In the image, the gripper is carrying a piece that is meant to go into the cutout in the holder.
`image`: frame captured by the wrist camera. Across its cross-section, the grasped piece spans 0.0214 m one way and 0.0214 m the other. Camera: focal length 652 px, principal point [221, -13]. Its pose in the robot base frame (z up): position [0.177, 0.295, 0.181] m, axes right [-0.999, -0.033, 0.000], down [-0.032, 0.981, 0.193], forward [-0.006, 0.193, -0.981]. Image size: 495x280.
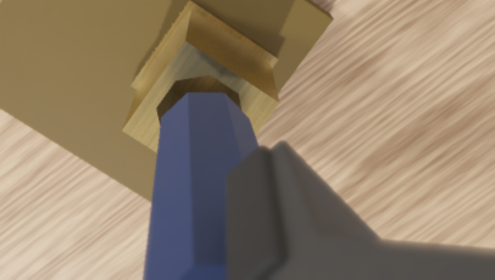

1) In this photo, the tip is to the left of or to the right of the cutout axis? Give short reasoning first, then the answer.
Tip at [204, 135], cutout at [200, 117]
Gap along the axis ≈ 12.2 mm
Pushed straight in, it lands at [206, 116]
Its miss has a component of 5.5 px right
Scale that way ≈ 3.83 px/mm
Offset = 5.5 / 3.83 = 1.4 mm
=> Right

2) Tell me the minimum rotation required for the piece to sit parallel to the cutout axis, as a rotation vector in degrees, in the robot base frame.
[-6, 3, 0]

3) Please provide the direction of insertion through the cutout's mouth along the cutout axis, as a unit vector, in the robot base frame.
[0.00, 0.00, -1.00]

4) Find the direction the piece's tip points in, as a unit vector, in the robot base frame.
[0.06, 0.11, -0.99]

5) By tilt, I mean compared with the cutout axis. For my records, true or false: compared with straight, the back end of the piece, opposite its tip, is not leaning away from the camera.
True

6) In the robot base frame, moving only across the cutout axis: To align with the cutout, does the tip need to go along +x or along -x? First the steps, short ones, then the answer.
Move right ≈ -1.4 mm, along [-1.00, 0.04, 0.00]
Move to the far side ≈ 0.3 mm, along [0.04, 1.00, 0.00]
x: -1.4 × -1.0 + 0.3 × 0.04 = 1.4 mm
=> +x

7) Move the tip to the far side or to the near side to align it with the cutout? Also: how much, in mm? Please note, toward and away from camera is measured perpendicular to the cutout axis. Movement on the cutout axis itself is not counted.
Far side, 0.3 mm
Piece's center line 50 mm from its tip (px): [215, 230]
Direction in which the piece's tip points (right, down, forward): [-0.06, -0.09, 0.99]
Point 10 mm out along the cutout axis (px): [199, 132]
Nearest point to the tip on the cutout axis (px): [198, 136]
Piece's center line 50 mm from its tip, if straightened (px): [197, 259]
